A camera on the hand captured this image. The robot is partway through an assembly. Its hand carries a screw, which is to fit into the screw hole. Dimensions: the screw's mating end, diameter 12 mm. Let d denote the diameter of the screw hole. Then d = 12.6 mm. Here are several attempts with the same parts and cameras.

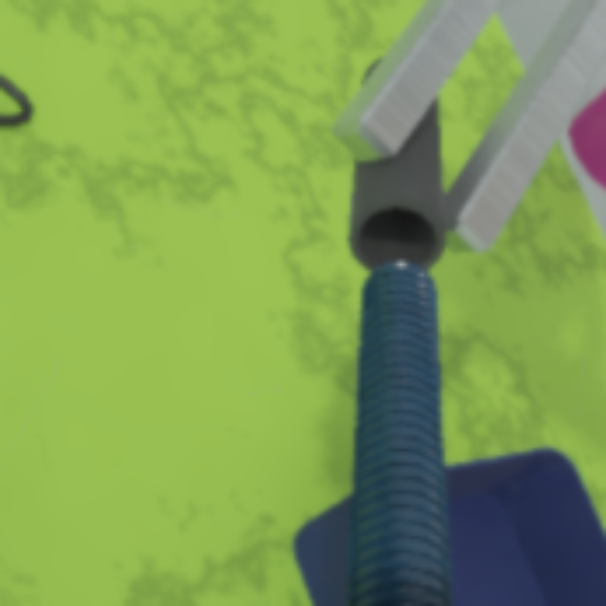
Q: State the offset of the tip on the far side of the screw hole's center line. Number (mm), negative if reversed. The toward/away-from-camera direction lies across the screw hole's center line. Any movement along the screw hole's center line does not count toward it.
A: 2

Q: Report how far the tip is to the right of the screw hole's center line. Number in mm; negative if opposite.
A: 0

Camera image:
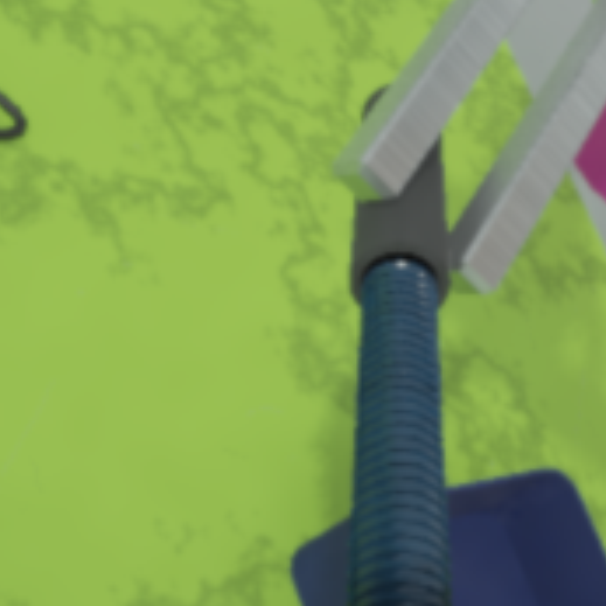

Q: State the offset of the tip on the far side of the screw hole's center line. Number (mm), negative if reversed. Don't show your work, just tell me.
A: 0

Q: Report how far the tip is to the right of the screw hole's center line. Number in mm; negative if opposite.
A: 0
